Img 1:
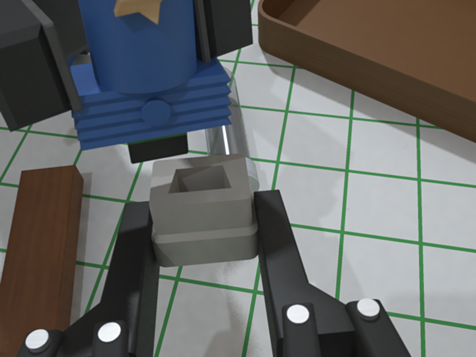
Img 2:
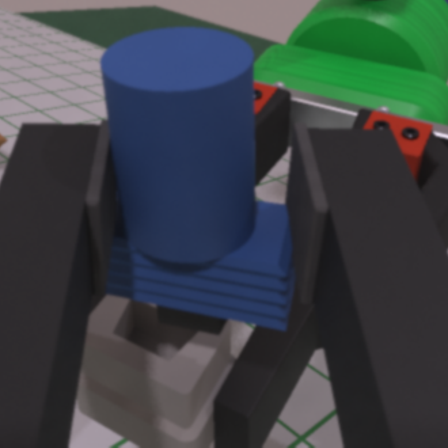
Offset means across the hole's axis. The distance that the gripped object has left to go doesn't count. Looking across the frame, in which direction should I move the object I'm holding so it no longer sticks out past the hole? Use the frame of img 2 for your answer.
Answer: To the left.
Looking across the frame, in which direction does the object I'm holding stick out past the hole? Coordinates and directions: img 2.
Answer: To the right.
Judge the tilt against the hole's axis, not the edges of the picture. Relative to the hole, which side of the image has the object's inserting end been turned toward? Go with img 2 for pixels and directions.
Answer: Right
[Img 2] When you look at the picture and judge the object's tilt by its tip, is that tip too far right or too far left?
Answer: The tip is too far right.
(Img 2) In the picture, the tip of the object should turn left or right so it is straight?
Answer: left
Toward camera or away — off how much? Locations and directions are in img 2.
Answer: 5.4 mm toward the camera.
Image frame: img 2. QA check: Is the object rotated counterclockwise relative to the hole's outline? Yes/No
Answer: Yes
